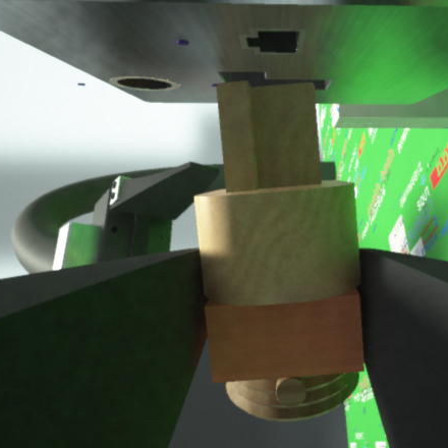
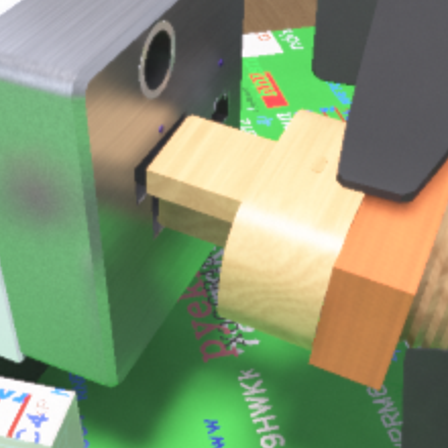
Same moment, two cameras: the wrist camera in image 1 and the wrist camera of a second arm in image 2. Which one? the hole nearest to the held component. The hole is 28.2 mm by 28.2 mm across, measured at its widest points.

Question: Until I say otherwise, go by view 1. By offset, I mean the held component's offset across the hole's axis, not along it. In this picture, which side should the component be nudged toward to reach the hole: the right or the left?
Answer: It should be nudged toward the right.
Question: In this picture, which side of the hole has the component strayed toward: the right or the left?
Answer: It has strayed toward the left.
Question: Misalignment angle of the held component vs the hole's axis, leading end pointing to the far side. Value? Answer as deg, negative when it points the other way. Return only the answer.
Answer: 1
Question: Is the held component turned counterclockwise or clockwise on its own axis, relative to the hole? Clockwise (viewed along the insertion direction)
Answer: Counterclockwise
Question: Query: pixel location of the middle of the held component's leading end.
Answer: x=268, y=89
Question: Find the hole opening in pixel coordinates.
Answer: x=277, y=85
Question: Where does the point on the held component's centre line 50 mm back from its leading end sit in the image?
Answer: x=283, y=264
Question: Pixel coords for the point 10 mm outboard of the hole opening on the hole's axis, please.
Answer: x=277, y=121
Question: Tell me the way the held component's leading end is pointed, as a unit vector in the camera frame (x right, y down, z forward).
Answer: [-0.08, -0.99, -0.09]
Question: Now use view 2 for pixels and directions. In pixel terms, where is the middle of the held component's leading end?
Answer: x=166, y=178
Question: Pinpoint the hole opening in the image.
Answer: x=163, y=184
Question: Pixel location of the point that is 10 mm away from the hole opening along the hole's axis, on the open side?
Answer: x=197, y=193
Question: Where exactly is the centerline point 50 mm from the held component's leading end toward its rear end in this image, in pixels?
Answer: x=348, y=239
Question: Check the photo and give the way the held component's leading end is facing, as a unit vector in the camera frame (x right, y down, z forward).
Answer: [-0.91, -0.33, 0.24]
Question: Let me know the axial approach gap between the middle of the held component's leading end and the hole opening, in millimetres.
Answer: 1.2 mm
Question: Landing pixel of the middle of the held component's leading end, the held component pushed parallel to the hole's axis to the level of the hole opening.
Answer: x=162, y=177
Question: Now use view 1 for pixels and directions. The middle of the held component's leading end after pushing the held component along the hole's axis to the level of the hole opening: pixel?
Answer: x=268, y=85
